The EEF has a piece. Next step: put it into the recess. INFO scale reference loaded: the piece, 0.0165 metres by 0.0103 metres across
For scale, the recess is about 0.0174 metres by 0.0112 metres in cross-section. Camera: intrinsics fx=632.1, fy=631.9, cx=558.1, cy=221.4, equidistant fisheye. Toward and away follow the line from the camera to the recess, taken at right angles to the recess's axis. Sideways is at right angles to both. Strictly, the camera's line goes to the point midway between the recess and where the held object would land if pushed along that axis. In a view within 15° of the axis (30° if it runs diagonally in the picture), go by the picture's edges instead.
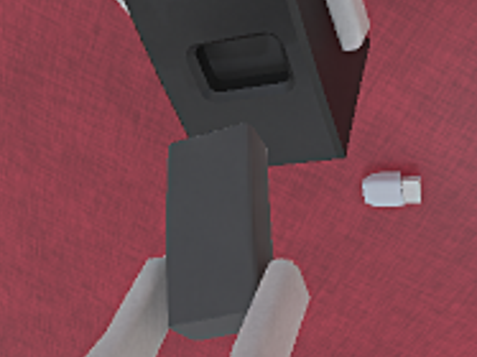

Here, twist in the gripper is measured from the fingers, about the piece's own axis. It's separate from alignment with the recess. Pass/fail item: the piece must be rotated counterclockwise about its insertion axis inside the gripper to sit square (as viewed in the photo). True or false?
True

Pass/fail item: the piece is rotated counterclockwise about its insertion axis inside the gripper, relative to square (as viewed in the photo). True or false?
False

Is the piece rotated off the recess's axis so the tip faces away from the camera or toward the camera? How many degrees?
Toward, 9°

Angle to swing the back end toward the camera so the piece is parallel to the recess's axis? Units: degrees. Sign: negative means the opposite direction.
9

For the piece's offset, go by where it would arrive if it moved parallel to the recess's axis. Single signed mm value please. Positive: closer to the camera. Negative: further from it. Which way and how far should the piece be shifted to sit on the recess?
6.4

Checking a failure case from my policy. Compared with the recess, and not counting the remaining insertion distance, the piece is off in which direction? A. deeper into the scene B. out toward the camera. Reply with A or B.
A

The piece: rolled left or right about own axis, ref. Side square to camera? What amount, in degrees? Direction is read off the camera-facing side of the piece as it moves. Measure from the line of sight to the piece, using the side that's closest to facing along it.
Left, 24°

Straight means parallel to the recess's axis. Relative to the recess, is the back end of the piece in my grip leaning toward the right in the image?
Yes

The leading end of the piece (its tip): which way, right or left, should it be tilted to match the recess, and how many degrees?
Right, 18°
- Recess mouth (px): (239, 69)
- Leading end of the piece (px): (217, 146)
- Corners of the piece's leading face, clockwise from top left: (165, 143), (249, 121), (269, 150), (190, 170)
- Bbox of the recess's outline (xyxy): [189, 37, 290, 98]
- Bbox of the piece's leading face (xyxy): [165, 121, 269, 170]
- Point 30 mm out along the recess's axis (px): (191, 187)
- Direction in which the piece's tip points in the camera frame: [-0.24, -0.90, 0.35]
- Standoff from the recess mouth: 14.2 mm
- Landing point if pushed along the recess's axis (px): (238, 96)
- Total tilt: 20°
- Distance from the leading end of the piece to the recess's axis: 6.6 mm
